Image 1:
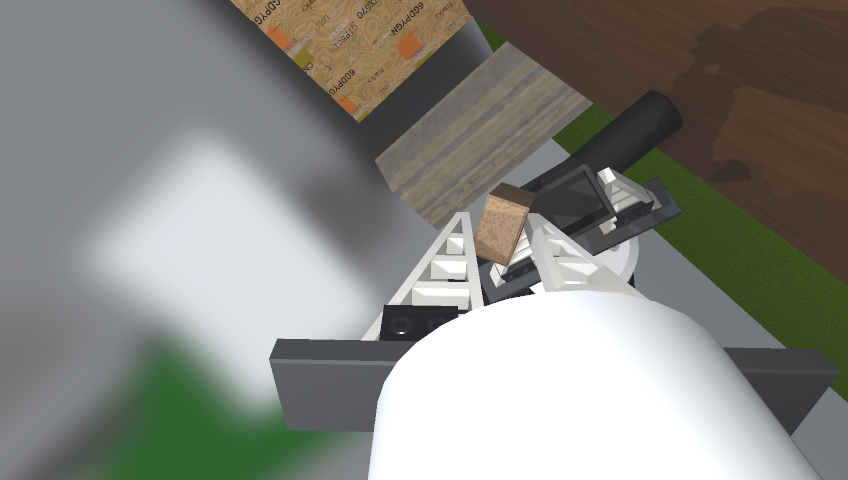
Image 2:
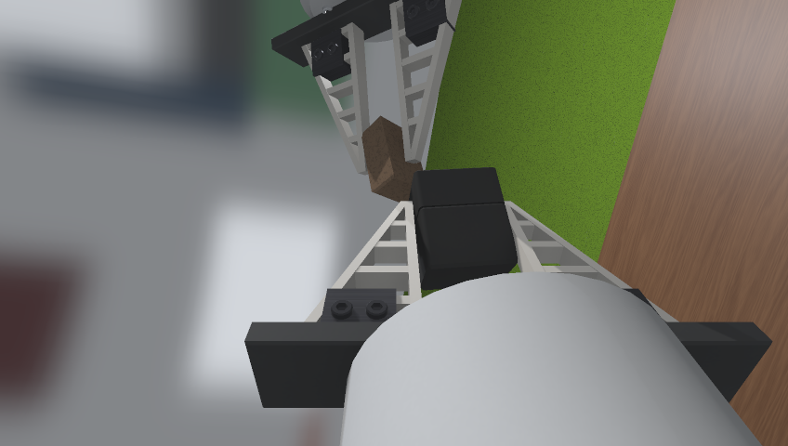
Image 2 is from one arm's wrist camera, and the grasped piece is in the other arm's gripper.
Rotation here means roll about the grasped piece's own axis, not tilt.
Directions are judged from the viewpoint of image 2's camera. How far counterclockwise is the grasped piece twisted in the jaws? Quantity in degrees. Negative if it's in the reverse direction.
16

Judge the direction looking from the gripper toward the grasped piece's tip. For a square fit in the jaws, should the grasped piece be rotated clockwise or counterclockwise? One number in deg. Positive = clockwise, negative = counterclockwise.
-16

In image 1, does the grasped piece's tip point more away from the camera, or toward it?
away

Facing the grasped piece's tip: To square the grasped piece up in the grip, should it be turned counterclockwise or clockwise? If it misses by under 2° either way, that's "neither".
clockwise
